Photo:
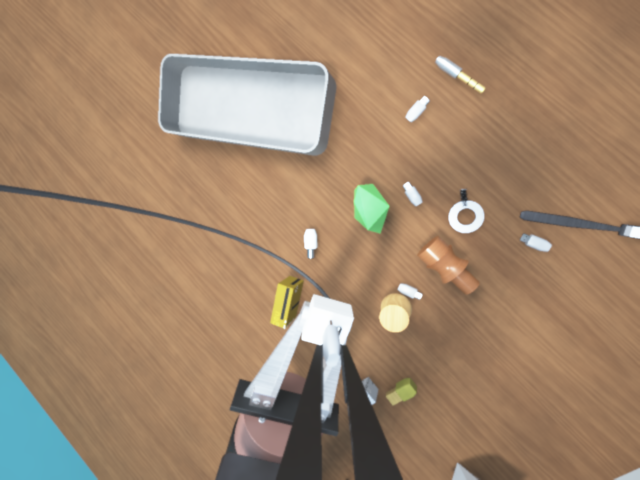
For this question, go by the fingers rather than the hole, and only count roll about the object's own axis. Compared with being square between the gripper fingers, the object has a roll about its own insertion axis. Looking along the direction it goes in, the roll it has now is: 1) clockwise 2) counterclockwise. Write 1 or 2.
1
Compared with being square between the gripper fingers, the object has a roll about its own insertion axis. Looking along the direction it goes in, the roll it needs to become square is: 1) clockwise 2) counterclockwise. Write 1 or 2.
2
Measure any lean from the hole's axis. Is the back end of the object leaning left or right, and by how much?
Right, 2°
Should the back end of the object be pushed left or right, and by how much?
Left, 2°
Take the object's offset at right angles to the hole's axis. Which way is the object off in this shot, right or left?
It's off to the left.
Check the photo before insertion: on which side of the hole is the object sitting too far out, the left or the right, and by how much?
The left, 4.8 mm
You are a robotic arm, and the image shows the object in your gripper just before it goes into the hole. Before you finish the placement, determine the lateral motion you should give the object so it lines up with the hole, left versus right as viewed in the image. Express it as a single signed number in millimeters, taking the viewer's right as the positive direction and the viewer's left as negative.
+4.8 mm
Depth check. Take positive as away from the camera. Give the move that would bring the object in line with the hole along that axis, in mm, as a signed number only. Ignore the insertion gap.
+8.5
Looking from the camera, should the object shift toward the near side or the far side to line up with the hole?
Far side
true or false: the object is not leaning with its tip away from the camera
true
